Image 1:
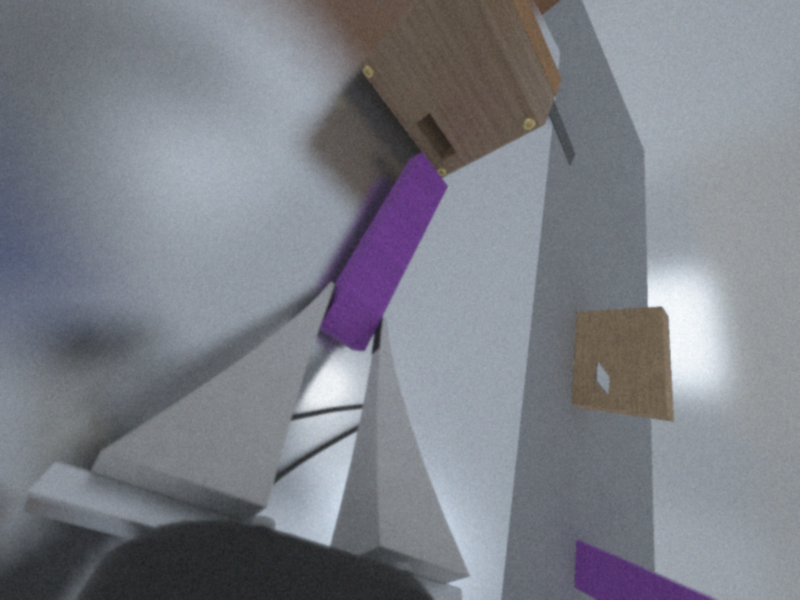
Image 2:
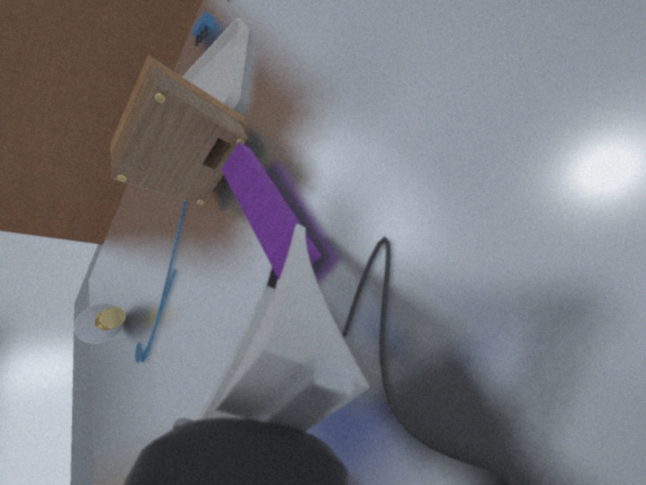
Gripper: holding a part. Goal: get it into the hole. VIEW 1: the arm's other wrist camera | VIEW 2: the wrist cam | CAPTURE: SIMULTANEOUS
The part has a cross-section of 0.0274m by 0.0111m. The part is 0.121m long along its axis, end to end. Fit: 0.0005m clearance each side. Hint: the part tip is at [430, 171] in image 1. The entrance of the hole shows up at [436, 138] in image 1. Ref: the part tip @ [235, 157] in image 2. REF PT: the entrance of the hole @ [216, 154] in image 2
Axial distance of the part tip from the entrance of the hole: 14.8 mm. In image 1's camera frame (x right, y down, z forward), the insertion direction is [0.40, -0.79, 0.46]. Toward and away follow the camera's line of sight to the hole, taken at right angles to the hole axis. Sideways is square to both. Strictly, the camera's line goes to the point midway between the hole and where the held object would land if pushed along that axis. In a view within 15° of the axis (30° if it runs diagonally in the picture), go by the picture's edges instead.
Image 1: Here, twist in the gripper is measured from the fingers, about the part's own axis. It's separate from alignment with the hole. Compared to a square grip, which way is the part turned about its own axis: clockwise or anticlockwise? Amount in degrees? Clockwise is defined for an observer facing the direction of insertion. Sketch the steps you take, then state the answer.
Across its tip, its midline runs from [417, 155] to [441, 186]
Square in the fingers, that would run from [415, 157] to [444, 184]
So it's rolled about 12° clockwise
Final answer: 12° clockwise
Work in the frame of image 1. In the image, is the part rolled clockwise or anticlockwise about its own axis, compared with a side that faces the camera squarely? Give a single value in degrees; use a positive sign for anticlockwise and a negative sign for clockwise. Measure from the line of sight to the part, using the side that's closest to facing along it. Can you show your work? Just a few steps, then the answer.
Across its tip, its midline runs from [417, 155] to [441, 186]
Square to the camera, that would run from [412, 161] to [446, 181]
So it's rolled about 27° clockwise
Final answer: -27
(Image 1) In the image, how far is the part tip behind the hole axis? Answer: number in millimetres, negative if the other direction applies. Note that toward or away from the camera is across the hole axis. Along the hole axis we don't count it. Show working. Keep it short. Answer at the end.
Image 1: tip at [430, 171], hole at [436, 138]
Image 2: tip at [235, 157], hole at [216, 154]
Let g be the gap along the axis, d the offset away from image 1's camera, and s the offset to the right in image 1
s ≈ 7.3 mm
In image 1 it looks 17.4 mm out along the axis: 0.59 g + 0.81 d - 0.02 s = 17.4
In image 2 it looks 13.0 mm across the axis (right is positive): 0.92 d + 0.38 s = 13.0
Solving: g = 14.5 mm, d = 11.1 mm
Final answer: +11.1
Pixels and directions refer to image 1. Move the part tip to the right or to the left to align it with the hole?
left
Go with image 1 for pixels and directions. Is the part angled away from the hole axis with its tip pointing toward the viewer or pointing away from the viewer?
toward
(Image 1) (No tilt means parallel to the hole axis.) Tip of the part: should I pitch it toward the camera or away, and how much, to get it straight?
Away, 4°
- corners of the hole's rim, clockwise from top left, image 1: [415, 123], [429, 112], [456, 152], [442, 160]
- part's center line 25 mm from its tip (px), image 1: [414, 199]
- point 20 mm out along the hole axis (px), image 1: [424, 157]
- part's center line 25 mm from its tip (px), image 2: [245, 175]
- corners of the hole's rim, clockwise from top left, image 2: [218, 137], [231, 144], [215, 169], [201, 164]
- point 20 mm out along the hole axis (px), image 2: [221, 168]
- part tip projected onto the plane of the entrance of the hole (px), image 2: [231, 148]
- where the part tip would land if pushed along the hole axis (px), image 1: [438, 157]
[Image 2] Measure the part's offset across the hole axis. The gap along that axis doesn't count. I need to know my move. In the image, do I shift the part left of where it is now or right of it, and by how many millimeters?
Left of it, 13.1 mm
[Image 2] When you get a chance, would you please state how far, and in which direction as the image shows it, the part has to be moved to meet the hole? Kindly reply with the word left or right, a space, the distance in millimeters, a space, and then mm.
left 13.1 mm
